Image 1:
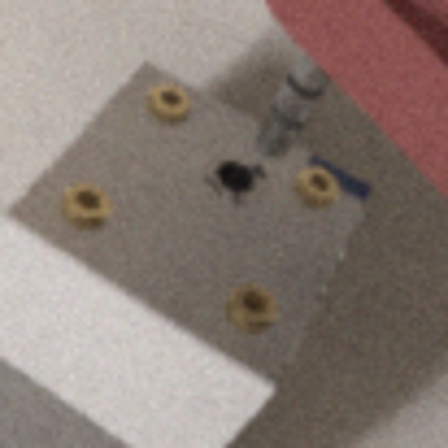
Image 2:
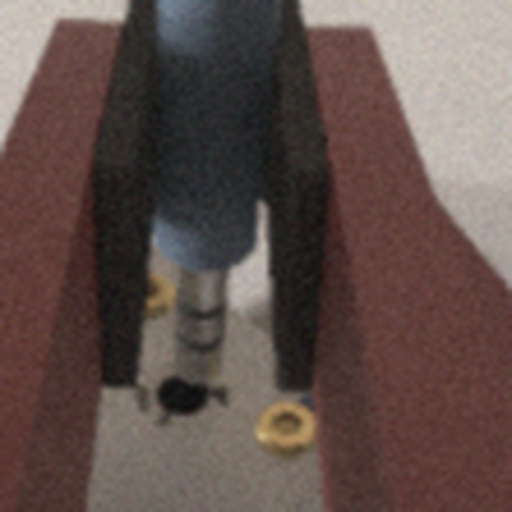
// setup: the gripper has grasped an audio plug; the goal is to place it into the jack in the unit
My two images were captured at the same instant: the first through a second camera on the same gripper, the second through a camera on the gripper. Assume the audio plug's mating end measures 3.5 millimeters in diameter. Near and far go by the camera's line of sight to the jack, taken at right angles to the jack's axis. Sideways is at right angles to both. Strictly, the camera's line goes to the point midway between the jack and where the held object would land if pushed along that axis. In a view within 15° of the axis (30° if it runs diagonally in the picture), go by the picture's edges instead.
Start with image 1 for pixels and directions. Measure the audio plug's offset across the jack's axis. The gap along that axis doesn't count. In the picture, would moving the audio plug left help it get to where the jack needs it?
Yes
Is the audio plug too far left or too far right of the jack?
right
